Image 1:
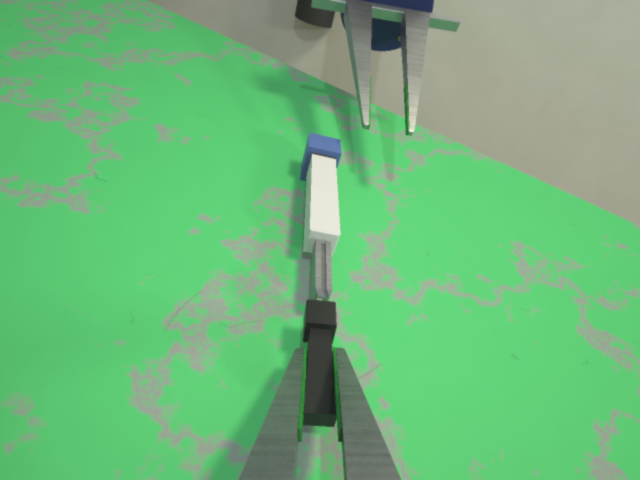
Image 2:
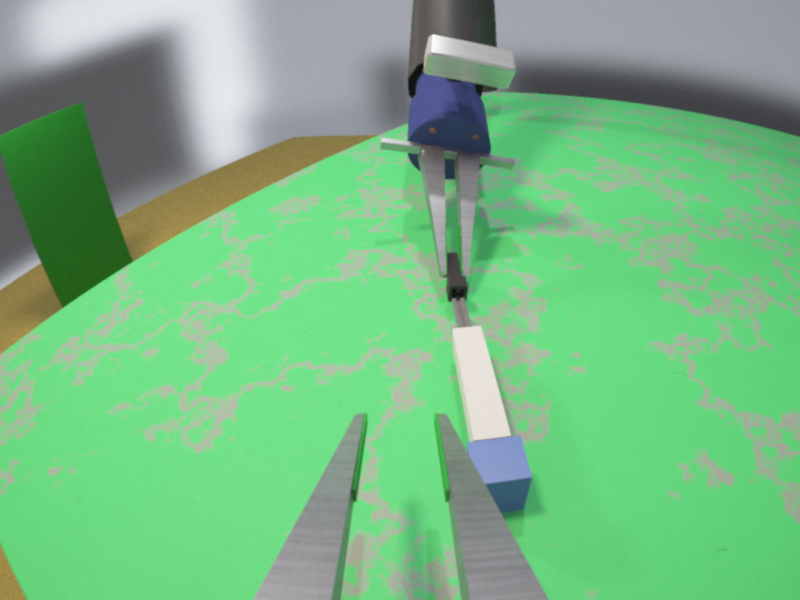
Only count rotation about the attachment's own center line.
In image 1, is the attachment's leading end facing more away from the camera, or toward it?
Away
